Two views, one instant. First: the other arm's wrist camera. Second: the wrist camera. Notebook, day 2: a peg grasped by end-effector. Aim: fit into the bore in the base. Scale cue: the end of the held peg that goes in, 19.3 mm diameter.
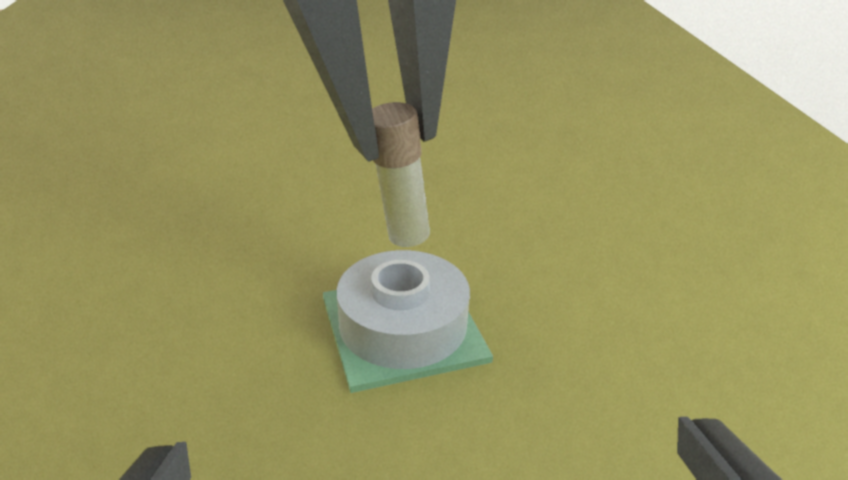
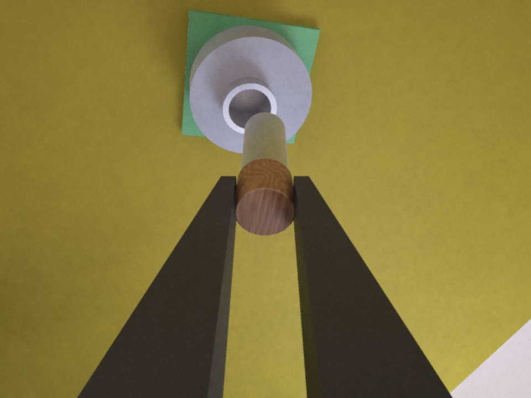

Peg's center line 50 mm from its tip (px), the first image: (394, 140)
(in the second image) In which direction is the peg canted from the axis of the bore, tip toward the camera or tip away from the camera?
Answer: Away
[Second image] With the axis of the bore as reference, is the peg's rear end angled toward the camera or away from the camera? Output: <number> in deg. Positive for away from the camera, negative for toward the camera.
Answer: -2.3
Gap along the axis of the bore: 24.3 mm
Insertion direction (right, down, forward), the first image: [-0.02, 0.82, 0.57]
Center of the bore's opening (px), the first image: (400, 277)
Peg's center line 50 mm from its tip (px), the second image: (264, 192)
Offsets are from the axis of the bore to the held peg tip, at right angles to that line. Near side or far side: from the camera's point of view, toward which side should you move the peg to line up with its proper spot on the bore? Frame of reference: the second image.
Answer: Near side
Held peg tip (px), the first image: (409, 233)
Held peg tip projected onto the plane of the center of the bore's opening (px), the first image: (408, 275)
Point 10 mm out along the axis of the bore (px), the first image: (400, 260)
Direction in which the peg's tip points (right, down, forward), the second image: [0.00, -0.59, 0.81]
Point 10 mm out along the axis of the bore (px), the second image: (252, 118)
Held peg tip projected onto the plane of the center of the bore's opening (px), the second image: (258, 109)
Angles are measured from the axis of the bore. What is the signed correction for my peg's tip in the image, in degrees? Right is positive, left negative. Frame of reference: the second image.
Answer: -8.0°
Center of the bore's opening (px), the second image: (250, 109)
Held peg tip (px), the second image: (264, 131)
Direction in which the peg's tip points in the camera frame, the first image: [0.11, 0.78, 0.62]
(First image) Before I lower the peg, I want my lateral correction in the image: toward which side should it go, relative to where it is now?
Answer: The left.
